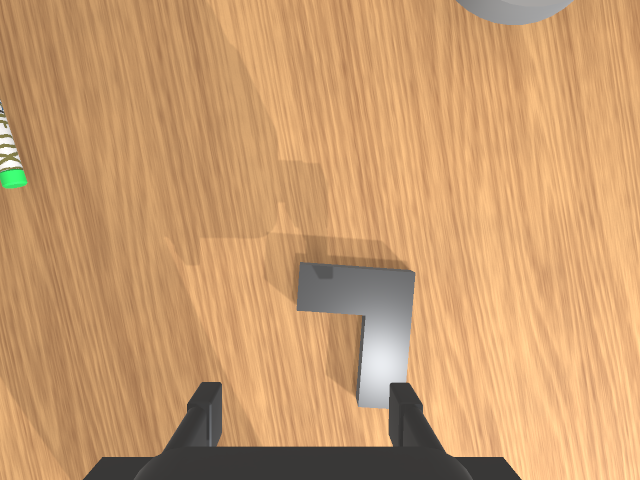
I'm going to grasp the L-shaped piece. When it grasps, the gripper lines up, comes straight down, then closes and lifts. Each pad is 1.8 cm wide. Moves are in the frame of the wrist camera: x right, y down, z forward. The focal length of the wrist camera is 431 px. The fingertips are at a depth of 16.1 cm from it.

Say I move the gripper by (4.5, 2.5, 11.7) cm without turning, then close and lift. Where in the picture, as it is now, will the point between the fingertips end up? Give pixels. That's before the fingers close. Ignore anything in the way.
(382, 376)

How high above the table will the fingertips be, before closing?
0.8 cm

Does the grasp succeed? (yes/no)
yes

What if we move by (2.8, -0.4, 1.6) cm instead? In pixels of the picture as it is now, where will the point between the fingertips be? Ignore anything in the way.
(375, 382)

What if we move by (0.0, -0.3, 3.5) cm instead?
(308, 370)

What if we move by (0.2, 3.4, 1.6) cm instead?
(311, 476)

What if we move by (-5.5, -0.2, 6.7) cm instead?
(205, 355)

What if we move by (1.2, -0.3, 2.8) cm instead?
(335, 376)

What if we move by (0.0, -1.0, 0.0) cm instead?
(305, 382)

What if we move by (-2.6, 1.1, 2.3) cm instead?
(245, 413)
